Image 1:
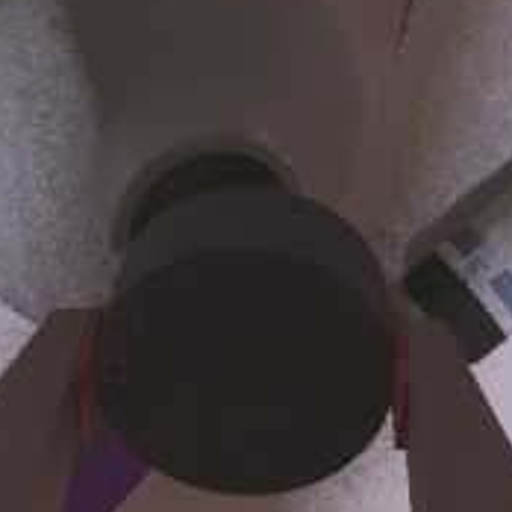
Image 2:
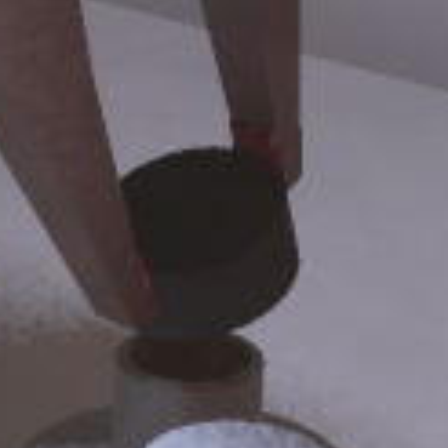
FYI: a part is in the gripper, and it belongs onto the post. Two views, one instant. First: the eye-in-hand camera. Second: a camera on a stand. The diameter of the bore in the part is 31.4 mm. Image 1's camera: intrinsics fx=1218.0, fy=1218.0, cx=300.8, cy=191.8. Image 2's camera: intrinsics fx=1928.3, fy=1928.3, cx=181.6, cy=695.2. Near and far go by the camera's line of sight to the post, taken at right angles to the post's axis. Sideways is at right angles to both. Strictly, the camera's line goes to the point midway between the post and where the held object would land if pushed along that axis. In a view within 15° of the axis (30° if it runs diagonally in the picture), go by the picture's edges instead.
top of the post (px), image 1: x=212, y=229
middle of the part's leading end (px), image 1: x=251, y=307
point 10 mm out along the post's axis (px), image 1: x=233, y=262
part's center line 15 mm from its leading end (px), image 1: x=244, y=374
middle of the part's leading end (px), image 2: x=205, y=275
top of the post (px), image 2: x=189, y=355
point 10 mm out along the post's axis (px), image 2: x=191, y=307
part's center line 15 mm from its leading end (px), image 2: x=189, y=211
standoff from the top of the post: 17 mm
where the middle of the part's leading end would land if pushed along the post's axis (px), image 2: x=201, y=359
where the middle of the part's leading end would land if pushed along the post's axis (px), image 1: x=213, y=247

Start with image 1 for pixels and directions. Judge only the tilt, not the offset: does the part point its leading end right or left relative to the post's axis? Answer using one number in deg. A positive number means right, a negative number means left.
19

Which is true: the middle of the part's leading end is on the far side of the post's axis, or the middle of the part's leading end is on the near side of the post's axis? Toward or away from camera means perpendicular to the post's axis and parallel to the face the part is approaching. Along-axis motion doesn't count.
far side

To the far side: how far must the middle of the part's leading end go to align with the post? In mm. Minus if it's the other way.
-3
